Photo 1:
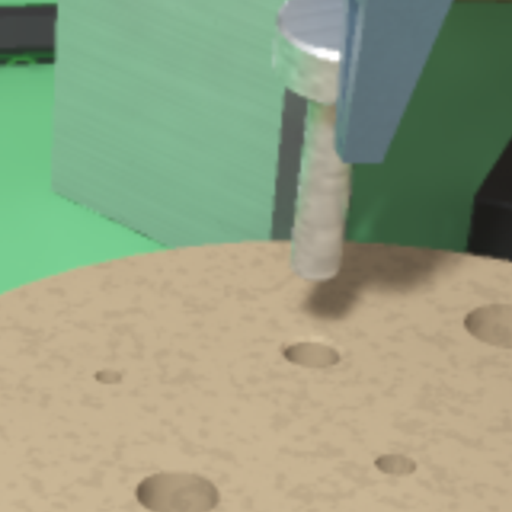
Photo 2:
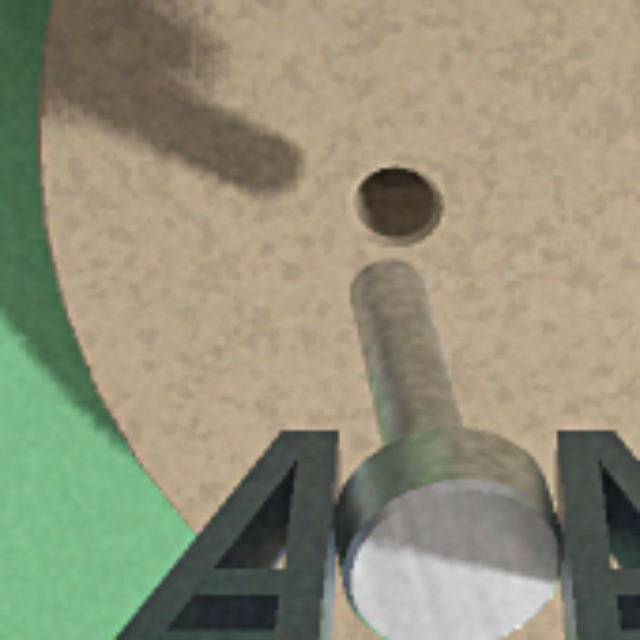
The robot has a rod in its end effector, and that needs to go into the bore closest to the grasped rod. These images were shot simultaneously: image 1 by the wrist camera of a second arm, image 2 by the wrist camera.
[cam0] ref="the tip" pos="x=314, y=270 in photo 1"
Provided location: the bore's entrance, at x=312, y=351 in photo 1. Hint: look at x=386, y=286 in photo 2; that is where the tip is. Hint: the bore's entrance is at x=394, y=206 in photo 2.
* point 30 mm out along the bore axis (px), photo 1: x=338, y=118
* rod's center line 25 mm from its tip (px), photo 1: x=336, y=87
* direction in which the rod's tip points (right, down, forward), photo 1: [0.02, 0.72, 0.69]
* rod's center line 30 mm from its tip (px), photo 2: x=447, y=537
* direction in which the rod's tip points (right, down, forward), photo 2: [-0.15, -0.62, 0.77]
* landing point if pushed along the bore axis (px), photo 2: x=388, y=215
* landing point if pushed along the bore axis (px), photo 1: x=305, y=349
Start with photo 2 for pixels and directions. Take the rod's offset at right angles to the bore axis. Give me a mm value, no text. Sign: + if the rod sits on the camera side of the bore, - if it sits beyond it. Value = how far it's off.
-1
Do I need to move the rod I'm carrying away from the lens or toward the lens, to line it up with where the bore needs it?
I need to move it toward the lens.
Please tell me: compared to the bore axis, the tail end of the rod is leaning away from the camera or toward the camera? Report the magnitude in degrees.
away, 1.0°
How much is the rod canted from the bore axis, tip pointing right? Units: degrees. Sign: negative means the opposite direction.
-8.8
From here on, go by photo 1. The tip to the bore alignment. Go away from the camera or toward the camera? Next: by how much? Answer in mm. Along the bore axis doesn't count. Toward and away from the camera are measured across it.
0 mm
